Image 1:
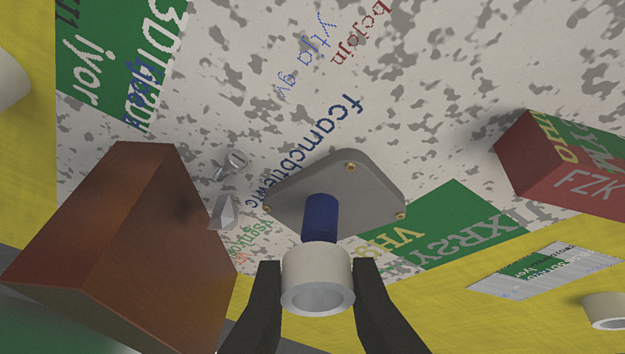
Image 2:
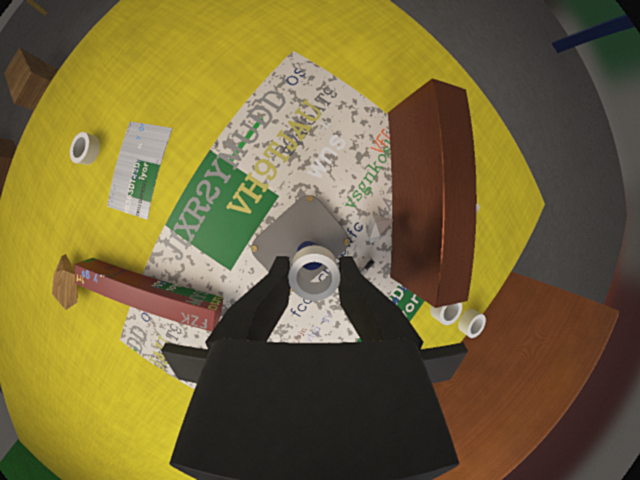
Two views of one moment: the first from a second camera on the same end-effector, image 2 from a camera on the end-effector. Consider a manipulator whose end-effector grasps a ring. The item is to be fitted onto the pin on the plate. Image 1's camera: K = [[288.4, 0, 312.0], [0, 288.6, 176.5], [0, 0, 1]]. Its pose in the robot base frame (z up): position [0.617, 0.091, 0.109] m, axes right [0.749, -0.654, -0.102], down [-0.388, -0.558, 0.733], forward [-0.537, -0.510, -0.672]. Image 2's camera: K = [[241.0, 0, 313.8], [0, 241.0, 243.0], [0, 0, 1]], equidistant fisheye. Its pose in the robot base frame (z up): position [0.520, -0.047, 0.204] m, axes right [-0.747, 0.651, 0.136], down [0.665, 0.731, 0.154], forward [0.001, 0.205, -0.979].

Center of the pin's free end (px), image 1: [318, 240]
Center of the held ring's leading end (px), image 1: [316, 261]
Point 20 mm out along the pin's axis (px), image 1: [314, 278]
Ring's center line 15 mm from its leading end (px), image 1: [317, 291]
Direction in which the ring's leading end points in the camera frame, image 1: [-0.03, -0.66, 0.75]
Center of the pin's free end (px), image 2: [311, 258]
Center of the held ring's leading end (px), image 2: [314, 267]
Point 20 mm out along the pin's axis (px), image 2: [315, 264]
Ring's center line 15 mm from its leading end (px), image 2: [314, 276]
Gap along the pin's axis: 13 mm
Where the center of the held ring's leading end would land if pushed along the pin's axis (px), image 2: [311, 263]
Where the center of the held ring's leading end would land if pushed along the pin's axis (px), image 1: [318, 236]
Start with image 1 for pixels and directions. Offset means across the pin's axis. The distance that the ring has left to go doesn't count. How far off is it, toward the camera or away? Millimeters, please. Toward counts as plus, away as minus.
+4 mm
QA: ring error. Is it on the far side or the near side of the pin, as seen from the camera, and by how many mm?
Near side, 4 mm
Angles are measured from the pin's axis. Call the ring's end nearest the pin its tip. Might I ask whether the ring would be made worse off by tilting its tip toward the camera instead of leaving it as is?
No
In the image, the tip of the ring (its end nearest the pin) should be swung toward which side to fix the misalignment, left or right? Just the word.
right
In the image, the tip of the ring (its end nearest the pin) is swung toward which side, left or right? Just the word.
left
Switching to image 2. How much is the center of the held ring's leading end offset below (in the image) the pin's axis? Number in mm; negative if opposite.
+4
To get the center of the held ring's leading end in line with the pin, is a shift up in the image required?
Yes
